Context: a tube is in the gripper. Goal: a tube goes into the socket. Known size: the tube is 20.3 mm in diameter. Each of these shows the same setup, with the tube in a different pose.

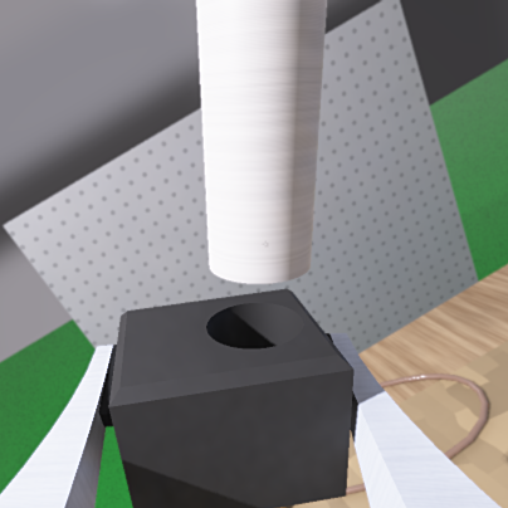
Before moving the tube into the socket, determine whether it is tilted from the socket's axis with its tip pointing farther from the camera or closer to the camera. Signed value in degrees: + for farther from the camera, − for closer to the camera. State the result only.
1

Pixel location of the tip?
[259, 263]

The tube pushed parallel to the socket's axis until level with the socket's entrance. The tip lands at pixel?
[262, 322]

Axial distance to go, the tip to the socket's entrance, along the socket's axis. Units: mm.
13.6 mm

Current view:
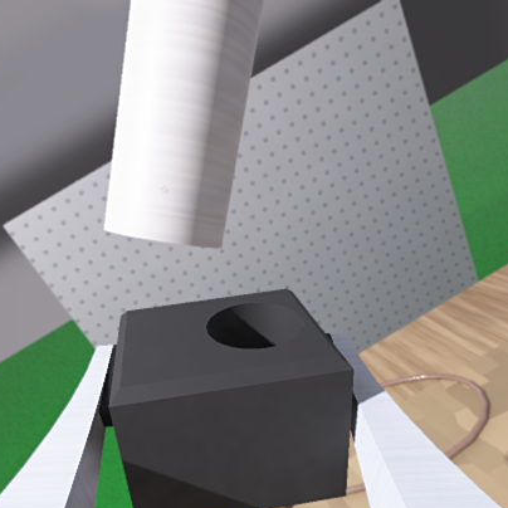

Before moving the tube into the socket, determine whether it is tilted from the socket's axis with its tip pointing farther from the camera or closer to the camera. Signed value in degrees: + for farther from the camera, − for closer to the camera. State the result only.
-14

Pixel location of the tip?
[164, 238]

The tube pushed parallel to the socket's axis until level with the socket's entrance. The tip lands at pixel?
[180, 354]

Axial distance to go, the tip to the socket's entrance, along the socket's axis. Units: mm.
23.8 mm

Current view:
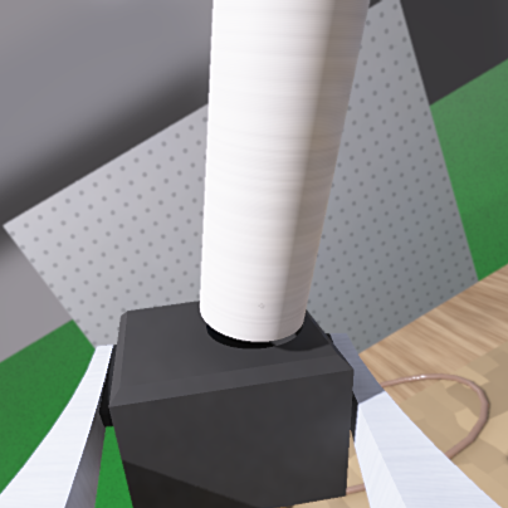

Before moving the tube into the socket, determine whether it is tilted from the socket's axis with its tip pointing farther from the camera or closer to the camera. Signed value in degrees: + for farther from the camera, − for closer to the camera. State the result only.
7

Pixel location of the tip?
[251, 309]

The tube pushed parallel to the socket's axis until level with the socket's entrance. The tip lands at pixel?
[253, 339]

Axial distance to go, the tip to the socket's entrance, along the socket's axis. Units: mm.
6.8 mm

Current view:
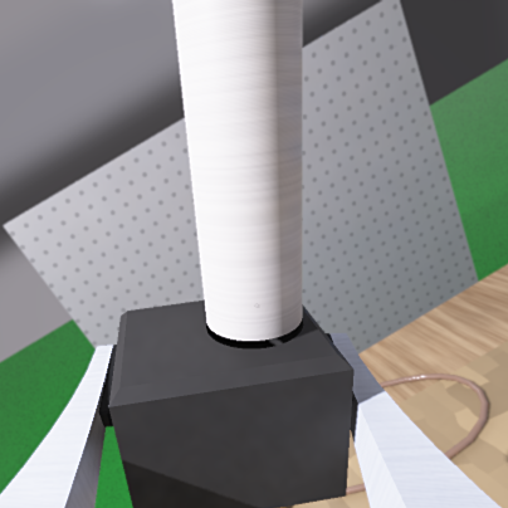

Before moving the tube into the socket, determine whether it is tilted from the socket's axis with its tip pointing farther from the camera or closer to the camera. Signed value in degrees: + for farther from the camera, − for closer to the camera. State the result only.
0

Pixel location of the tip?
[253, 316]

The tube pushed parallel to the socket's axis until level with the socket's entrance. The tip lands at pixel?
[254, 323]

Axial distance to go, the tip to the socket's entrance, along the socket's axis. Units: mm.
1.7 mm

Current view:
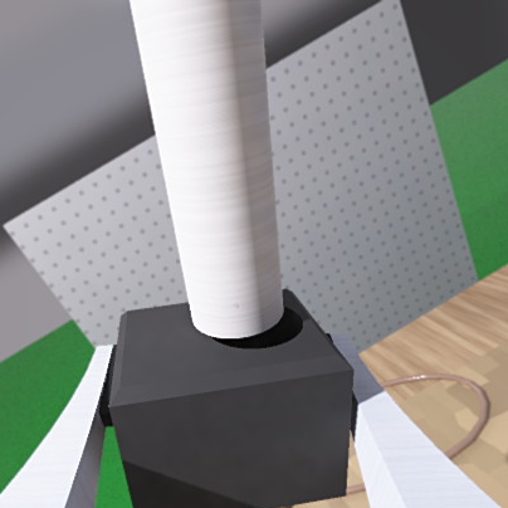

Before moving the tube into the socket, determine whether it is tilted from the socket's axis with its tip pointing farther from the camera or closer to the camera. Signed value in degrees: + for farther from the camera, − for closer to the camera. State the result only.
4

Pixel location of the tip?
[237, 312]

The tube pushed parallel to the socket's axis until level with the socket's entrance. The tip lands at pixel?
[237, 317]

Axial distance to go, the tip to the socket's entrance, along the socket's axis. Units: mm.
1.4 mm

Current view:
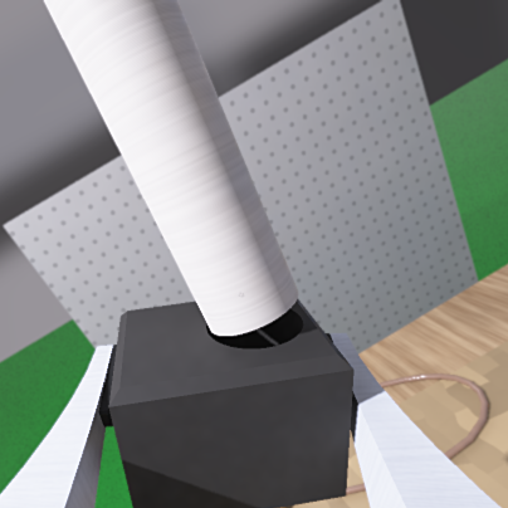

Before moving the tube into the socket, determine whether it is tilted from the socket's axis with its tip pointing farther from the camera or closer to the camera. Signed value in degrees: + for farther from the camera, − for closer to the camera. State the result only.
-3

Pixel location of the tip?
[253, 308]

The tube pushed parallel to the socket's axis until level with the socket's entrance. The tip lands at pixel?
[253, 323]

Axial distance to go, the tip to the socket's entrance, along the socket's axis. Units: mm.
3.6 mm

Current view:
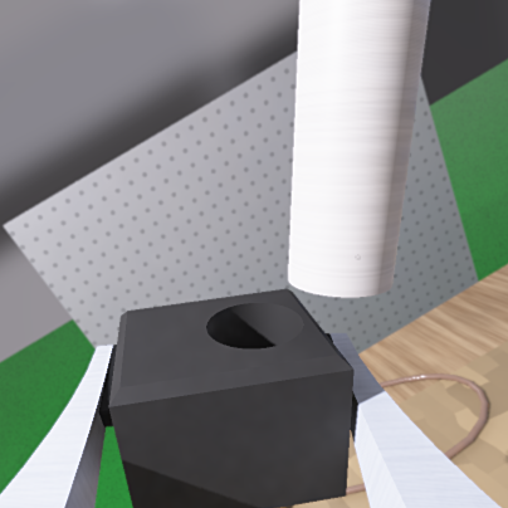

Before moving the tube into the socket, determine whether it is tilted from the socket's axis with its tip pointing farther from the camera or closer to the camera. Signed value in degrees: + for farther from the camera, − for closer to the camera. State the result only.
-5

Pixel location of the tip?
[338, 280]

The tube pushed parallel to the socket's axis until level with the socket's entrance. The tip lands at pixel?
[337, 318]

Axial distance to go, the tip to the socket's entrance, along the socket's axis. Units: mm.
8.8 mm

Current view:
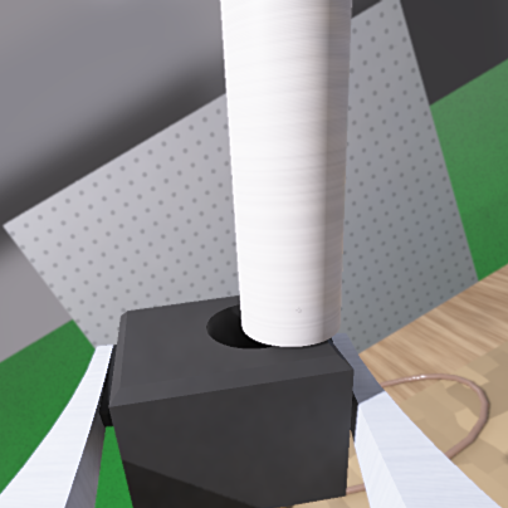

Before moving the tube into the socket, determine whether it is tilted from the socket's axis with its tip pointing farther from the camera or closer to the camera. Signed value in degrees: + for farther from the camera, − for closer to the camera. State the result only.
-2

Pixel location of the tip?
[290, 322]

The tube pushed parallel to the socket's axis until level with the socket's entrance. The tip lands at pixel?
[290, 324]

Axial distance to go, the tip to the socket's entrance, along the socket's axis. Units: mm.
0.5 mm
